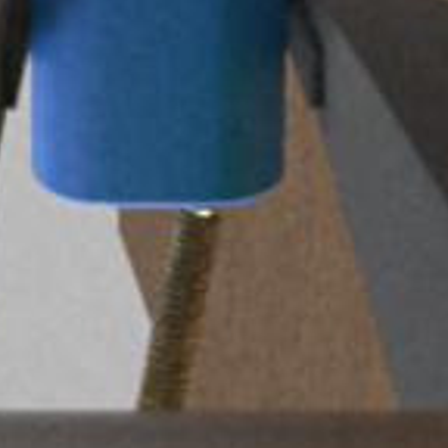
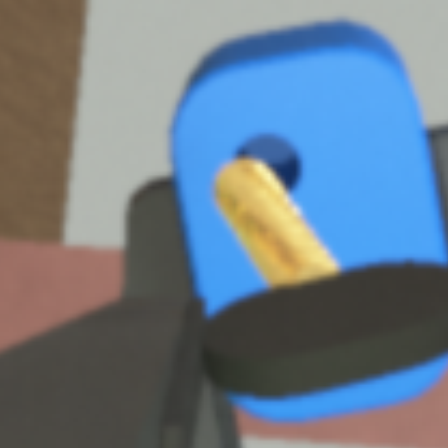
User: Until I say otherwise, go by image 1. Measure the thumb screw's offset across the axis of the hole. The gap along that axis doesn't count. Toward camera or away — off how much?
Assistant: 0.8 mm away from the camera.
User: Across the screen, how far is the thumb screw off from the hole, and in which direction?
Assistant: 1.7 mm to the right
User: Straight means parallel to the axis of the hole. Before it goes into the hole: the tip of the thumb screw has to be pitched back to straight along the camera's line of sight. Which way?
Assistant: Toward the lens
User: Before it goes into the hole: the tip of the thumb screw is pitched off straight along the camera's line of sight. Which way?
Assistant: Away from the lens
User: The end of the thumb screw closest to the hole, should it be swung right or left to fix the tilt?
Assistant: It should be swung left.
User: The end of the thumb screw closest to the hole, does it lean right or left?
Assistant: It leans right.
